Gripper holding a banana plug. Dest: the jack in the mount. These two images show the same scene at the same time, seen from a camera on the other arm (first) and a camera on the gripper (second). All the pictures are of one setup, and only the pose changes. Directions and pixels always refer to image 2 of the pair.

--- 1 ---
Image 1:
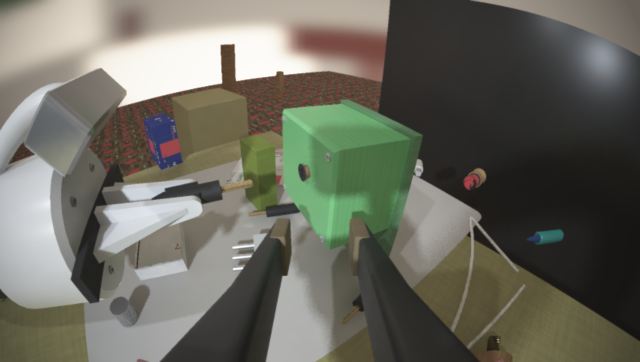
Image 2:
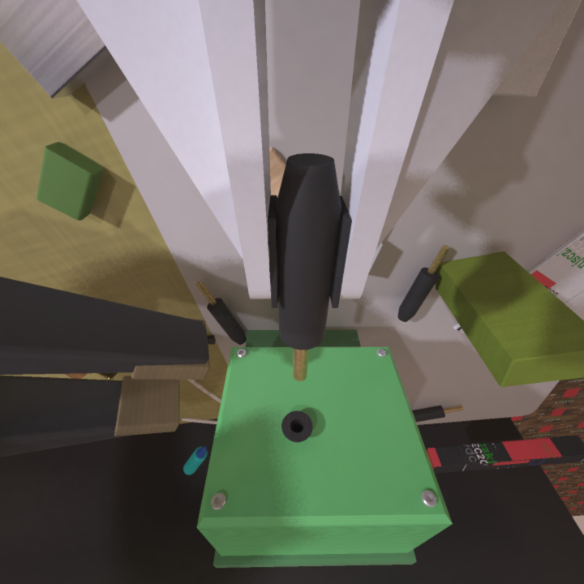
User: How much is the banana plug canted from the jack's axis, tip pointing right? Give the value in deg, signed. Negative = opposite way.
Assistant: 0

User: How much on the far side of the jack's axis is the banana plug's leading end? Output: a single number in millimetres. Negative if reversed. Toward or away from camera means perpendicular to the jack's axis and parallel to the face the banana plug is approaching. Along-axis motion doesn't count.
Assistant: 0.0

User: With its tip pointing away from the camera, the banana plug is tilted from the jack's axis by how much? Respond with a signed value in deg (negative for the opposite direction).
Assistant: 0
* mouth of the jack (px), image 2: (297, 425)
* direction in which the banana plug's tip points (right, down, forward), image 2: [-0.01, 0.77, 0.64]

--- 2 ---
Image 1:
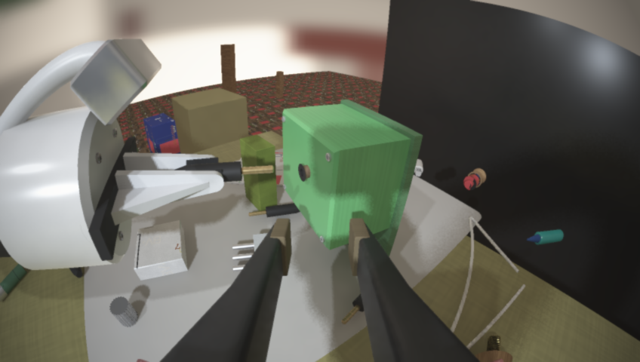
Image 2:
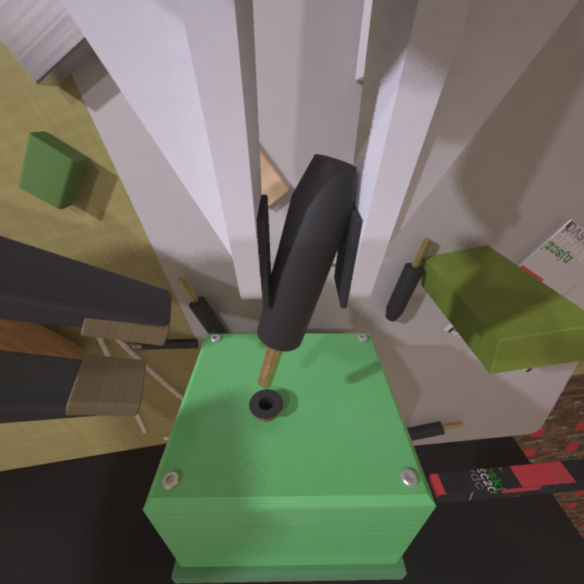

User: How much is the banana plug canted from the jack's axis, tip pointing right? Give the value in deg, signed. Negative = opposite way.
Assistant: -14

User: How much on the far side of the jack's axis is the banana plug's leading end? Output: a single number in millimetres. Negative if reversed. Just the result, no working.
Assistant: -5.7

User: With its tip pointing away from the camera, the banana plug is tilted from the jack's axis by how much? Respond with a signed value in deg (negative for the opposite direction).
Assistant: +3
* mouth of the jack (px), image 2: (266, 403)
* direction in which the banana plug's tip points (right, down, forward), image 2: [-0.26, 0.80, 0.54]
